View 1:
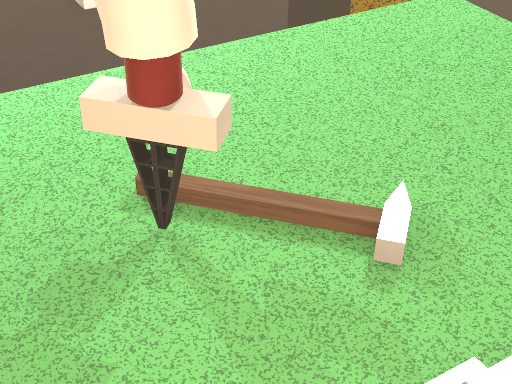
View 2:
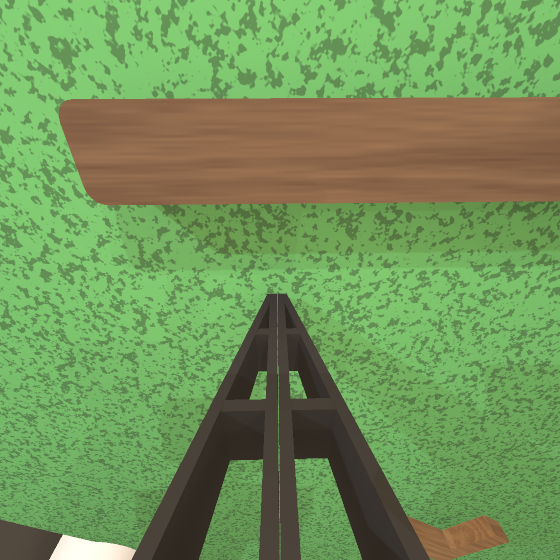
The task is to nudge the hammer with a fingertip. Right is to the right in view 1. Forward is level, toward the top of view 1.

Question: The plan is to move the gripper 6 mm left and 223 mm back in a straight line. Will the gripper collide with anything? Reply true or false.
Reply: false
